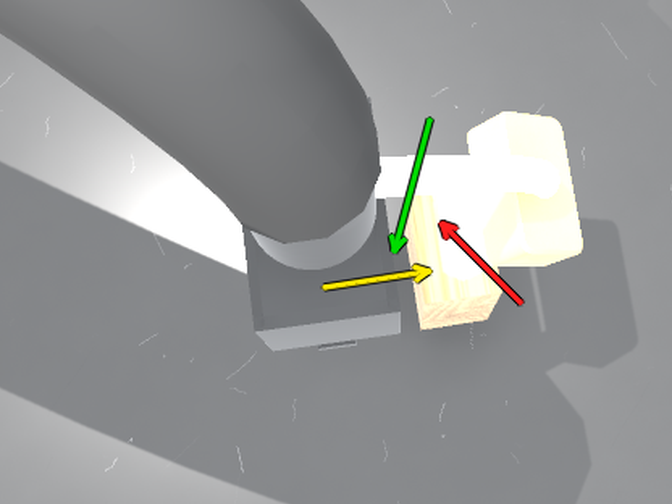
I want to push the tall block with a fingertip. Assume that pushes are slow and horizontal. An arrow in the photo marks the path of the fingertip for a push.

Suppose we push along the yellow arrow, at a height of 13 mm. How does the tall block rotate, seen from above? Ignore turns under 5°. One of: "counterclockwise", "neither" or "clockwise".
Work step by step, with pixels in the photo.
The push goes from (324, 287) to (428, 271).
In the photo, it goes mostly right.
The center of mass is at (448, 257). Projected to the push's height, it's at (446, 268).
The push's line passes through the center of mass.
Pushing right, through the center of mass, slides it with almost no turn.
Answer: neither
